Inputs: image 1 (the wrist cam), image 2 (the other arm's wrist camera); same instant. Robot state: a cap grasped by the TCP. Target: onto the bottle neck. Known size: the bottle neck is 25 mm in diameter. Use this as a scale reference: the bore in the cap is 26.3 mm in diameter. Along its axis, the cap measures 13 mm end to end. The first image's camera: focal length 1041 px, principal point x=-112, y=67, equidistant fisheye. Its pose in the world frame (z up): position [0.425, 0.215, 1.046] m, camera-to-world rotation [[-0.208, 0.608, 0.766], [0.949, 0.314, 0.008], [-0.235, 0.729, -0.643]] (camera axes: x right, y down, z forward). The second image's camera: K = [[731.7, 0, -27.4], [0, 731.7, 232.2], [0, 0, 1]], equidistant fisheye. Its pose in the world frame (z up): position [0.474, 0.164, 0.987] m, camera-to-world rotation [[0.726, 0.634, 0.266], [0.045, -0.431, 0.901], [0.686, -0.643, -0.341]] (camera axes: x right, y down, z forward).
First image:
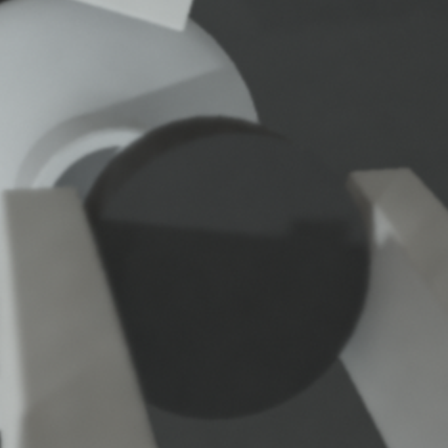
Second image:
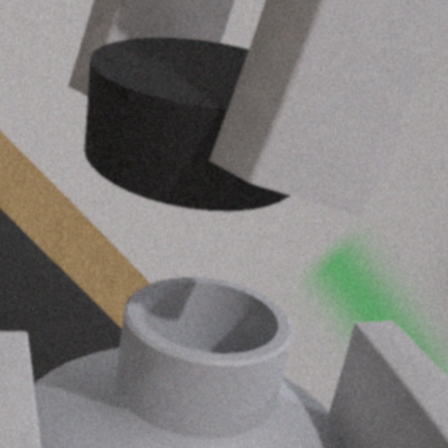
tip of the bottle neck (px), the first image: x=118, y=222
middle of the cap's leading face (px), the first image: x=206, y=248
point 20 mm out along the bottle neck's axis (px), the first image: x=156, y=269
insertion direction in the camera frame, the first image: [0.00, -0.12, 0.99]
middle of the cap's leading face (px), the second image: x=192, y=159
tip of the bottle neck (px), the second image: x=209, y=314
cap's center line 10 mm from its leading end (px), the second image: x=202, y=90
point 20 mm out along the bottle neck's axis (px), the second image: x=229, y=183
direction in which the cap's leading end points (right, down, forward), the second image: [0.00, 0.86, 0.50]
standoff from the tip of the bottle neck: 21.8 mm
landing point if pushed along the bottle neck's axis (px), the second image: x=175, y=301
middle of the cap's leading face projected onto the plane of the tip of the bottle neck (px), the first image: x=157, y=200
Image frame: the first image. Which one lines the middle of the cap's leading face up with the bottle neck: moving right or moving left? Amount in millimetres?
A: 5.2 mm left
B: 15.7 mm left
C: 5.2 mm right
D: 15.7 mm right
A
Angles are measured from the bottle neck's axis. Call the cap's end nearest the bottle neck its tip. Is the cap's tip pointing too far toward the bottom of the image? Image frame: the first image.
Yes
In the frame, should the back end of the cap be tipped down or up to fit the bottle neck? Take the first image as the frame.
down
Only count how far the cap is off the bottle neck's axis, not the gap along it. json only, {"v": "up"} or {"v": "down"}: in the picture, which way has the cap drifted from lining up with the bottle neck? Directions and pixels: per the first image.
{"v": "up"}
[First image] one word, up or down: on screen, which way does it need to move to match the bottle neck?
down
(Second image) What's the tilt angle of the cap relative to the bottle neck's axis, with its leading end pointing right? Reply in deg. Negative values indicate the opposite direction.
-2
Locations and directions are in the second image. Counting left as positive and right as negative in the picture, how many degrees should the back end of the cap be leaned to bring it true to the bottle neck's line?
2°
